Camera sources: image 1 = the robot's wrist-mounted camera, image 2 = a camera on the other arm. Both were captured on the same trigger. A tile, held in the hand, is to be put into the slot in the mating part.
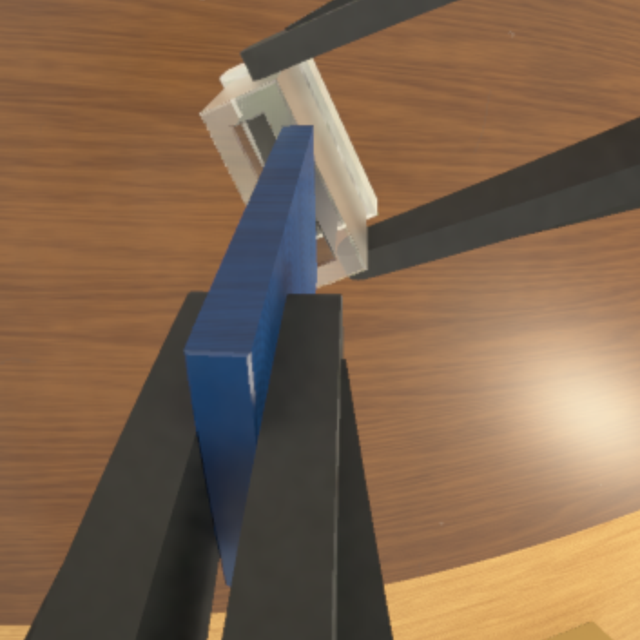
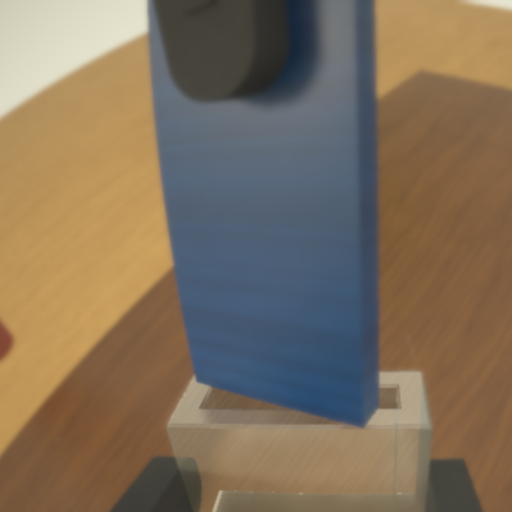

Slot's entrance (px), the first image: [284, 195]
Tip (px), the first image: [300, 205]
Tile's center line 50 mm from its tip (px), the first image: [244, 446]
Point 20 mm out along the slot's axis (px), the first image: [265, 255]
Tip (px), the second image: [281, 395]
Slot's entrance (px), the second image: [299, 396]
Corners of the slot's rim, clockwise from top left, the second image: [212, 386], [396, 385], [398, 407], [201, 407]
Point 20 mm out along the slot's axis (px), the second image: [284, 231]
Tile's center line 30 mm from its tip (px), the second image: [254, 122]
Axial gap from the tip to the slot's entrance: 1.3 mm
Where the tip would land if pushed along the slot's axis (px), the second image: [282, 404]
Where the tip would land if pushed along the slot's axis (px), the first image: [301, 201]
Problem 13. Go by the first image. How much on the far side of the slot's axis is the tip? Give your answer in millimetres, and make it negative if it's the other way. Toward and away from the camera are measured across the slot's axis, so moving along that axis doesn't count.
0.3
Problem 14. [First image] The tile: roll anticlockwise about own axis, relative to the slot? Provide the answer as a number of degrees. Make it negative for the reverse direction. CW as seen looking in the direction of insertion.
-23.5
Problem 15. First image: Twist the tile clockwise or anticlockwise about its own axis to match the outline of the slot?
Anticlockwise
